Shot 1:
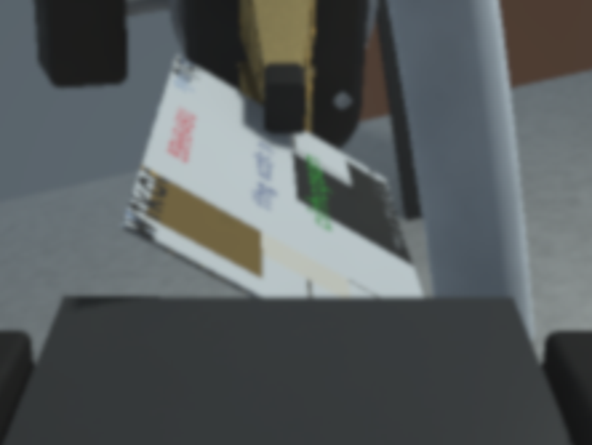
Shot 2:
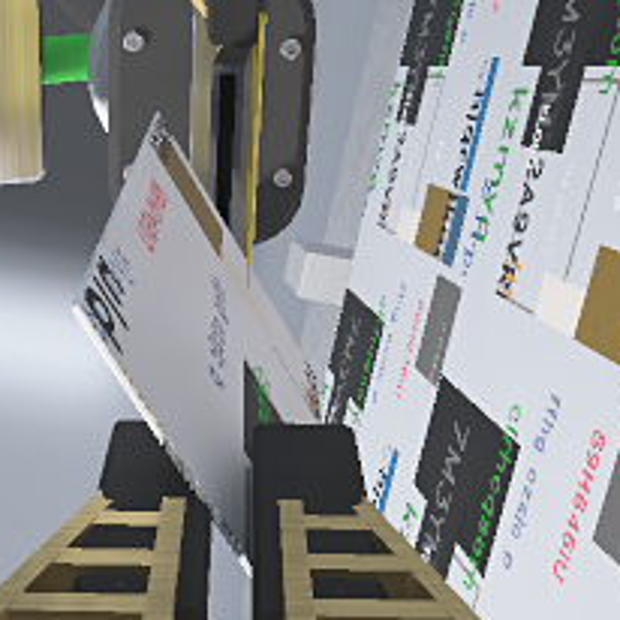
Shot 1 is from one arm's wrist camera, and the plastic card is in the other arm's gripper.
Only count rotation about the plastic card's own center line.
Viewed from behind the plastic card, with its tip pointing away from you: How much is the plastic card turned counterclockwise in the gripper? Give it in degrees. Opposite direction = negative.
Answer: 31
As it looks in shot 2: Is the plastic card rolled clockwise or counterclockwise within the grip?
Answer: counterclockwise
